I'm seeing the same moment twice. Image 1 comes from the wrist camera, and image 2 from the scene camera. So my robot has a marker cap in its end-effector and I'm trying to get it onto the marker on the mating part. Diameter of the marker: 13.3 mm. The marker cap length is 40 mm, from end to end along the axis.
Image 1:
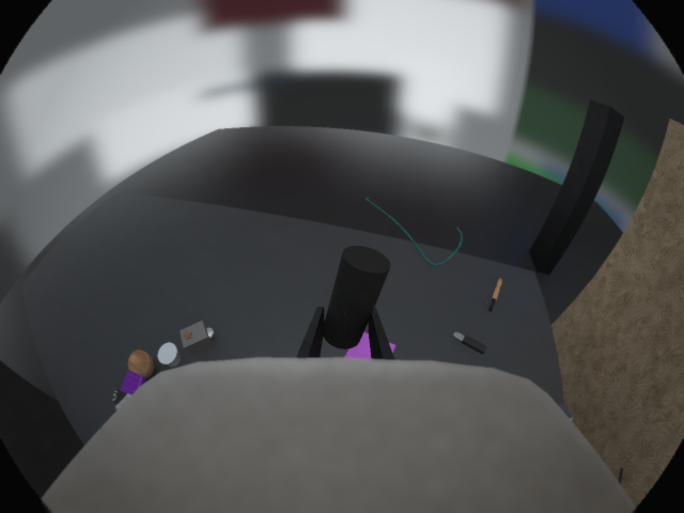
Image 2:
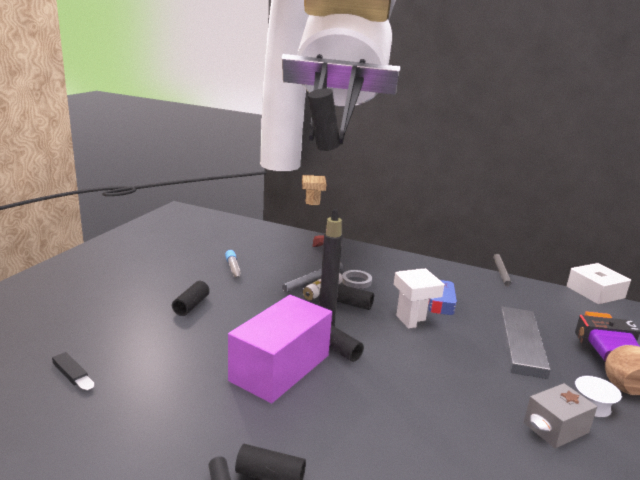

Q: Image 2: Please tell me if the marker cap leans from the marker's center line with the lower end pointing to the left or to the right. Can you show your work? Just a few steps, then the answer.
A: Lower end at (328, 145)
30 mm back along its center line: (322, 107)
If it were straight, that would be at (331, 104)
The difference has a component of 8.8 px to the left
At about 1.41 px/mm, that's 8.8 / 1.41 = 6.2 mm
Its back end leans asin(6.2 / 30) = 12° that way, so its lower end points to the right
Answer: Right
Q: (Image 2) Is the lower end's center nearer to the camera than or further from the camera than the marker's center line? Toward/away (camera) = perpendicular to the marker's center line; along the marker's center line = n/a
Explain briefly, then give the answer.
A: Lower end at (328, 145), marker at (335, 209)
Gap along the axis ≈ 61.0 mm
Pushed straight on, it lands at (323, 222)
Its miss has a component of 13.9 px nearer to the camera
Scale that way ≈ 0.44 px/mm
Offset = 13.9 / 0.44 = 31.6 mm
Answer: Nearer
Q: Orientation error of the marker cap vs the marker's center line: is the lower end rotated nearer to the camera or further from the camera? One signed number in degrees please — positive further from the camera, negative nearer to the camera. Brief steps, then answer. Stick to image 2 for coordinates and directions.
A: If it were straight, the marker cap would be seen about 77° from end-on
It's seen about 65° from end-on
Its back end leans 77 - 65 = 12° nearer to the camera, so its lower end points further from the camera
Answer: 12
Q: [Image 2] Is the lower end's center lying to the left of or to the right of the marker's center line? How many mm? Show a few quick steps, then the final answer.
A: Lower end at (328, 145), marker at (335, 209)
Gap along the axis ≈ 61.0 mm
Pushed straight on, it lands at (323, 222)
Its miss has a component of 11.3 px to the left
Scale that way ≈ 1.25 px/mm
Offset = 11.3 / 1.25 = 9.0 mm
Answer: 9.0 mm left
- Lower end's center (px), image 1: (341, 334)
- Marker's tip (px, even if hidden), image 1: (327, 423)
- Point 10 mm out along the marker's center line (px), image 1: (326, 421)
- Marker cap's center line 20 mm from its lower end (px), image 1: (352, 301)
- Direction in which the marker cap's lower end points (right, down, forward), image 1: [-0.22, 0.84, 0.49]
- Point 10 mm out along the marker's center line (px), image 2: (336, 198)
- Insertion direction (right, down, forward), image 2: [-0.06, 0.92, 0.39]
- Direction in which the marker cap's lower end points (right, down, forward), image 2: [0.16, 0.82, 0.56]
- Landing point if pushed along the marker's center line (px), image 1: (339, 376)
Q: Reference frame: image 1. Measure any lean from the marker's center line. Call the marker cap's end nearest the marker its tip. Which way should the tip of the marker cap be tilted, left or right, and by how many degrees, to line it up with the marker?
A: Right, 11 degrees
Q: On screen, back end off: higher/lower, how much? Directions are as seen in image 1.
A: Higher, 12°
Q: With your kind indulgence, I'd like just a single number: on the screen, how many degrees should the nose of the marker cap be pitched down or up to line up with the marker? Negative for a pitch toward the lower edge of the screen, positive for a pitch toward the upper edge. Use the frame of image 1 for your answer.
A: +12°
